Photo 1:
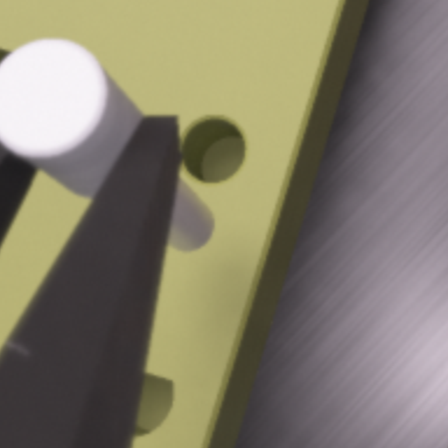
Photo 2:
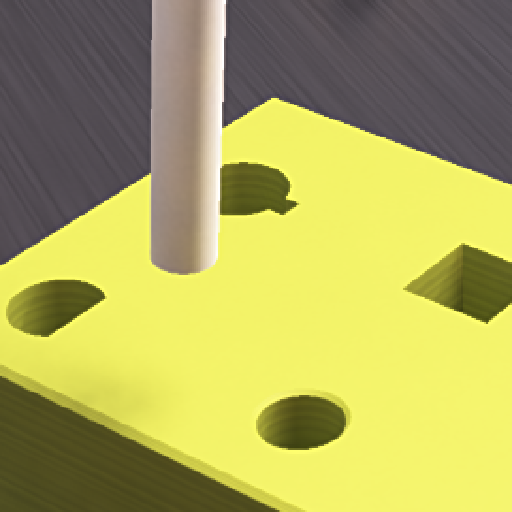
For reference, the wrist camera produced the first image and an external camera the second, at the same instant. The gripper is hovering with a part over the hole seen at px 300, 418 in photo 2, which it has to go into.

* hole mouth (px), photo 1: (212, 150)
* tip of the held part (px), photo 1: (188, 224)
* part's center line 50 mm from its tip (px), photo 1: (93, 139)
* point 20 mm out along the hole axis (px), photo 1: (188, 128)
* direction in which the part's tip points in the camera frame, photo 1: [0.03, 0.36, 0.93]
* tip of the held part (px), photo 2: (183, 254)
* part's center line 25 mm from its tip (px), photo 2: (188, 45)
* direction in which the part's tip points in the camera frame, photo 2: [-0.08, 0.90, 0.44]
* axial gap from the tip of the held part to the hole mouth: 17.9 mm
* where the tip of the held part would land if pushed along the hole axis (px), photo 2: (192, 395)
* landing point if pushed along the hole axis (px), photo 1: (210, 236)
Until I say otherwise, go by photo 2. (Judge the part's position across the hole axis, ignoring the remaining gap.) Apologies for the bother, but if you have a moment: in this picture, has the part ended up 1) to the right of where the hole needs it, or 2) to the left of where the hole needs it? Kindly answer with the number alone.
2
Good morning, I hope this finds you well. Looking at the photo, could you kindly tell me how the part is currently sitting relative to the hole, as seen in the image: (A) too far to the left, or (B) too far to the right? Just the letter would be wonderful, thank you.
A
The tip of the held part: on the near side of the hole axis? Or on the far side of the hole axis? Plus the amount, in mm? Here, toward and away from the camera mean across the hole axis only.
far side, 5.4 mm
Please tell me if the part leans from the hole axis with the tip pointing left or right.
left
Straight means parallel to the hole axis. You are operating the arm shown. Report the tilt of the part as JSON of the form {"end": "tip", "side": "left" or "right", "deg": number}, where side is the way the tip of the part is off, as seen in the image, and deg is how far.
{"end": "tip", "side": "left", "deg": 4}
